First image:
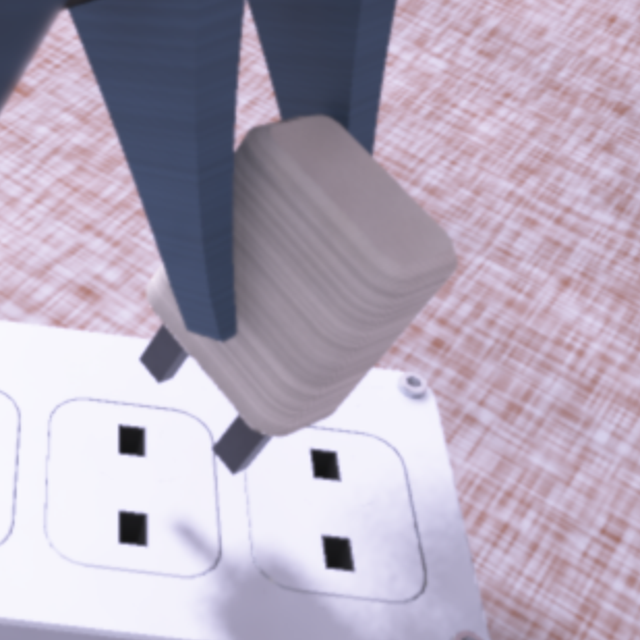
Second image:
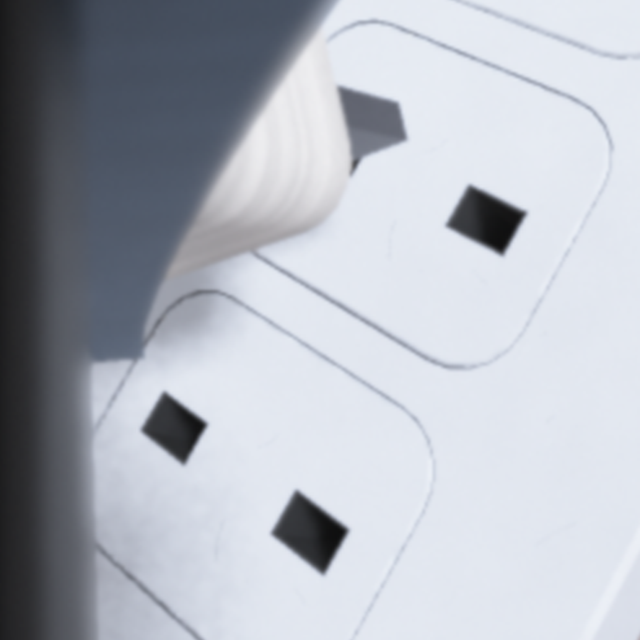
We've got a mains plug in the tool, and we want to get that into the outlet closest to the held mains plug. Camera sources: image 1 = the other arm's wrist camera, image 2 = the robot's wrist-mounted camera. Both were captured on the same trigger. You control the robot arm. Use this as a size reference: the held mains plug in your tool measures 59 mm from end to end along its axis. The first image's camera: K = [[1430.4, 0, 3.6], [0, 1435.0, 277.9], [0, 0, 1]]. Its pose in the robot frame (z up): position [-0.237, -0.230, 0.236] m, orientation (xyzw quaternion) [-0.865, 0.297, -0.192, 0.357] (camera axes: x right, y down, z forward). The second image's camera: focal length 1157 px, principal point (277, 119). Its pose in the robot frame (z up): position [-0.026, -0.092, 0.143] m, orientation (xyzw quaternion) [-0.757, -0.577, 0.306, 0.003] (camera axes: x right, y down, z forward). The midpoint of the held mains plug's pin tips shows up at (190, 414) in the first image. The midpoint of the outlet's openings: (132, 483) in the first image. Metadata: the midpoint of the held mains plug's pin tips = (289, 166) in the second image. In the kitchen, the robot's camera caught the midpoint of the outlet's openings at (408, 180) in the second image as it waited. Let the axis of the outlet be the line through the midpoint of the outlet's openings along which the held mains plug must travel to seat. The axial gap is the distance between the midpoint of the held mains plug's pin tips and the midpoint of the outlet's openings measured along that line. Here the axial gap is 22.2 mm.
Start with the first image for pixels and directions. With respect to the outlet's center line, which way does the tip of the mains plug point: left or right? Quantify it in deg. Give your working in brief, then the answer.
Tip at (190, 414)
50 mm back along its center line: (330, 226)
If it were straight, that would be at (254, 207)
The difference has a component of 79.1 px right
At about 6.27 px/mm, that's 79.1 / 6.27 = 12.6 mm
Its tail end leans asin(12.6 / 50) = 15° that way, so its tip points left
Final answer: left, 15°
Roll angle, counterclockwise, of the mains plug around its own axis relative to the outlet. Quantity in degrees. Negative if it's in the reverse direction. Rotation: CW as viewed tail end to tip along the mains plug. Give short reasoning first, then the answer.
Across its tip, its midline runs from (144, 358) to (238, 473)
Matched to the outlet, that would run from (187, 359) to (193, 474)
So it's rolled about 41° counterclockwise
Final answer: 41
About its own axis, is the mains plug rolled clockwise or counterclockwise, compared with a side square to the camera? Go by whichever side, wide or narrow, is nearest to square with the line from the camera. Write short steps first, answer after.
Across its tip, its midline runs from (144, 358) to (238, 473)
Square to the camera, that would run from (128, 368) to (253, 461)
So it's rolled about 21° clockwise
Final answer: clockwise
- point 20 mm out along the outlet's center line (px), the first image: (151, 414)
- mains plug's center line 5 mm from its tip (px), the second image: (260, 161)
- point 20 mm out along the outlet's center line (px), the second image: (337, 120)
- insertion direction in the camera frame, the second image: [0.46, 0.36, 0.81]
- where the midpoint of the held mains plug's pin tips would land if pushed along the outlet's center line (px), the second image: (374, 227)
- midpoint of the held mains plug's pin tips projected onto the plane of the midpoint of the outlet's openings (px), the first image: (166, 490)
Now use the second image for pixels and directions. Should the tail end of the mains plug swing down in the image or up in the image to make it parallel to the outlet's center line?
up
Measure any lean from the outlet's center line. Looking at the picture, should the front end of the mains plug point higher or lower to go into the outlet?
lower
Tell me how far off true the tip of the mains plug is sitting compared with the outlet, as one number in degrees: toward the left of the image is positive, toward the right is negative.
-9°
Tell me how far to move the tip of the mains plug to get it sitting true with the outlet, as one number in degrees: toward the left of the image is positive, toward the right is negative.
9°
